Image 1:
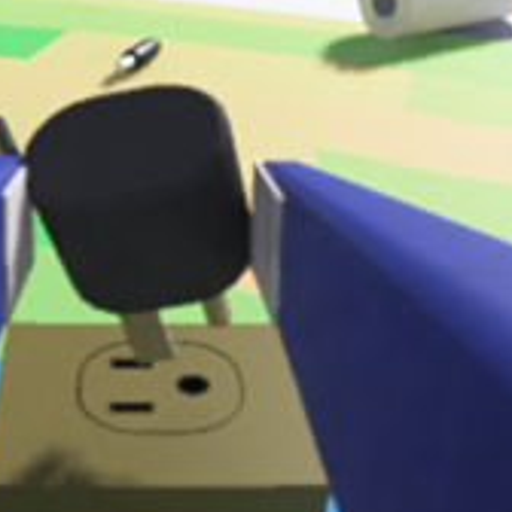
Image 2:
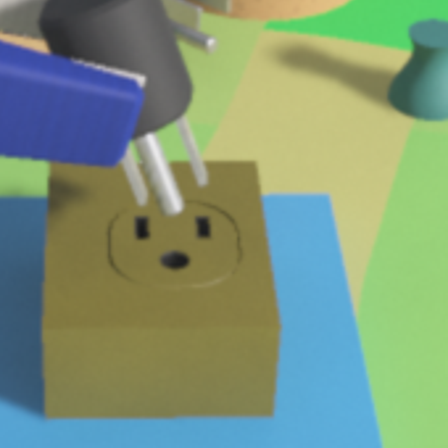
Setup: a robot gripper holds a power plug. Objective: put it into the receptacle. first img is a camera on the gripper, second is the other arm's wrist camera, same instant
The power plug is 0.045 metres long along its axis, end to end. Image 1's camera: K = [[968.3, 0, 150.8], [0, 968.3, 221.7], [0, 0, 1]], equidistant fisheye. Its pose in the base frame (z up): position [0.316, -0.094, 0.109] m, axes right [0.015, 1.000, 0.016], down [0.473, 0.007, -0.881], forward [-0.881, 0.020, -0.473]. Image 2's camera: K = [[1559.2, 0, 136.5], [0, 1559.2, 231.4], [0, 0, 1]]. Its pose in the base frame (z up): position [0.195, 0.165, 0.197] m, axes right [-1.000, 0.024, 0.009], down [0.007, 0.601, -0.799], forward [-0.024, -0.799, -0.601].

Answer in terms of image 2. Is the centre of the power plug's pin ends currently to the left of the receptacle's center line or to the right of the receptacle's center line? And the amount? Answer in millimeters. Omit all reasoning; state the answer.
left, 0.3 mm

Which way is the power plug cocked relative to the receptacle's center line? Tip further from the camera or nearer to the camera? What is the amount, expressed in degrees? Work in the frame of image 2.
nearer, 14°

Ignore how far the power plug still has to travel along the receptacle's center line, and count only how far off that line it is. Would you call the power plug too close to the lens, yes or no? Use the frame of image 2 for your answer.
Yes

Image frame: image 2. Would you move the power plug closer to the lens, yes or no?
No
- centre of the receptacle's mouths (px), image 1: (159, 384)
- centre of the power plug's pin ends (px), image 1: (185, 323)
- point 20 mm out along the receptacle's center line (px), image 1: (162, 290)
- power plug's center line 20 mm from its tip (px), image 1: (160, 251)
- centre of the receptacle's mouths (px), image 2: (173, 242)
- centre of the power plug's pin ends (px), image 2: (173, 200)
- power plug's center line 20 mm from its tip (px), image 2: (138, 109)
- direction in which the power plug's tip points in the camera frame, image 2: [0.35, 0.87, 0.36]
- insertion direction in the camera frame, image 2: [-0.01, 0.80, 0.60]
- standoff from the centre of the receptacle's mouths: 13.6 mm
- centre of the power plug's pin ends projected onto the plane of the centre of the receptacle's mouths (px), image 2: (171, 254)
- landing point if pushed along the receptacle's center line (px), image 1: (183, 386)
